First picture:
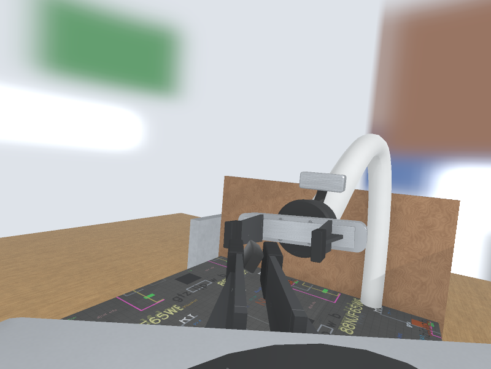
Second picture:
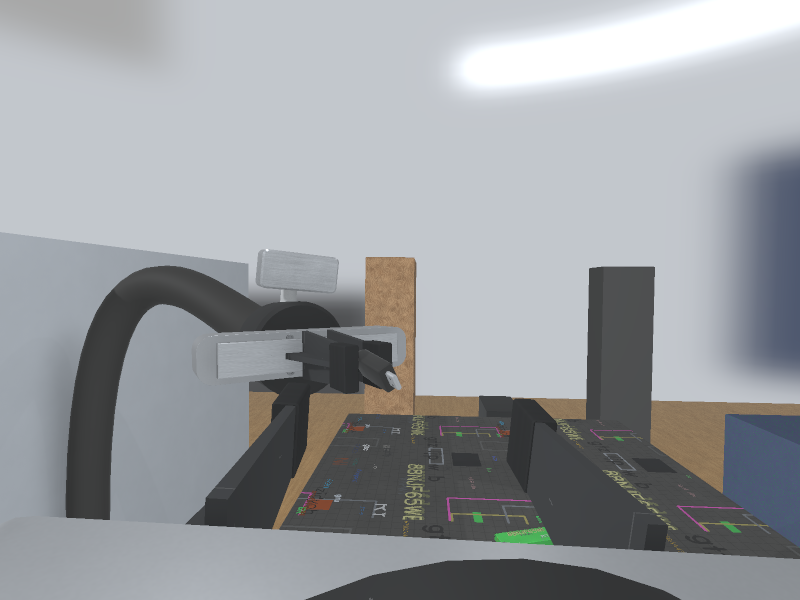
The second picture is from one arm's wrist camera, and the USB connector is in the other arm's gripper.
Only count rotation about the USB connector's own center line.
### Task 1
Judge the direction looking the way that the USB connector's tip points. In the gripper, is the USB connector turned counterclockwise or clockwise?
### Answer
Clockwise

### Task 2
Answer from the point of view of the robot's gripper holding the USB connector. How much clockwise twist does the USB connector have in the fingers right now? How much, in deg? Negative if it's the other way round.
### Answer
+28.6

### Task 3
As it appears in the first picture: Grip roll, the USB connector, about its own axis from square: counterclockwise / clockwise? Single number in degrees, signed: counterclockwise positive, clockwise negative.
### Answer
-28.6

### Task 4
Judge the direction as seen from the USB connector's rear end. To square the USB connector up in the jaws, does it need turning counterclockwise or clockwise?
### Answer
Counterclockwise
